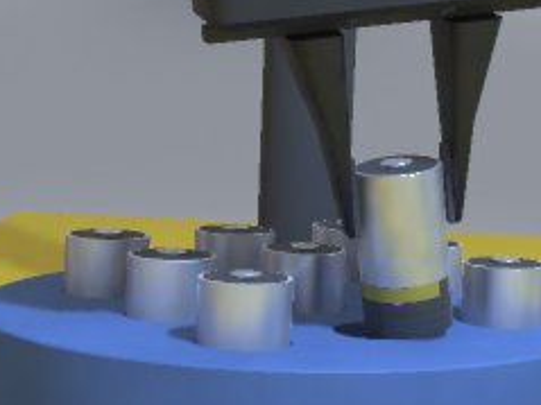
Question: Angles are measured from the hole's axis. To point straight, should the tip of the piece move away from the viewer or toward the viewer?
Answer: toward

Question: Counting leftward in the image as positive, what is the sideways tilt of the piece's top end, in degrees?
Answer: 7°

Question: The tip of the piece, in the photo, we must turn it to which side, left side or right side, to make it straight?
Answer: left

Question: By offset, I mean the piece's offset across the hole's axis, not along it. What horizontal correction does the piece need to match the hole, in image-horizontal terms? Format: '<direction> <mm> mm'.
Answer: left 11 mm

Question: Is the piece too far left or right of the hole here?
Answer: right
